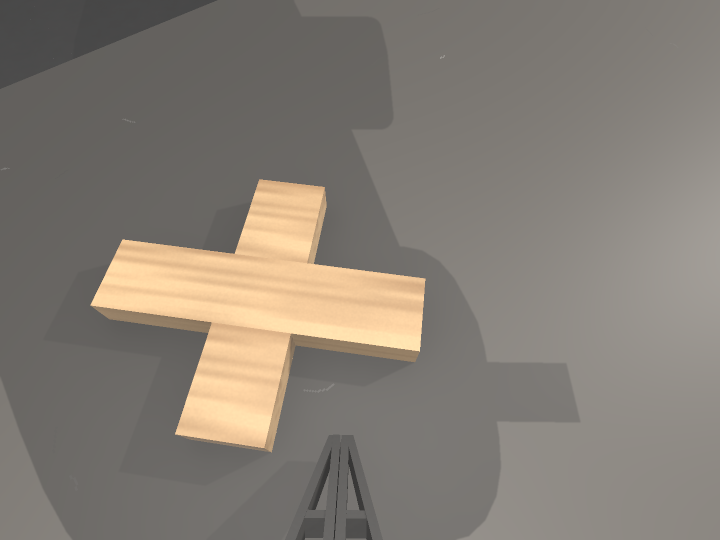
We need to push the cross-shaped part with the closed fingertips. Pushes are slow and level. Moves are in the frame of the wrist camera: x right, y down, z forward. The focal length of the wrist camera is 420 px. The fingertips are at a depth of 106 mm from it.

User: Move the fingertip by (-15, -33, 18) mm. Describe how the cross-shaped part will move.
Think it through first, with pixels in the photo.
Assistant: The push goes from (341, 443) to (293, 305).
In the photo, it goes mostly up.
The center of mass is at (264, 299).
The push's line passes right of the center of mass.
Pushing up, right of the center of mass, turns it counterclockwise.
Answer: It slides, and turns counterclockwise by about 5° (seen from above).

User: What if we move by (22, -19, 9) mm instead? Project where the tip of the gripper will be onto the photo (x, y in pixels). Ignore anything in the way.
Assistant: (421, 358)
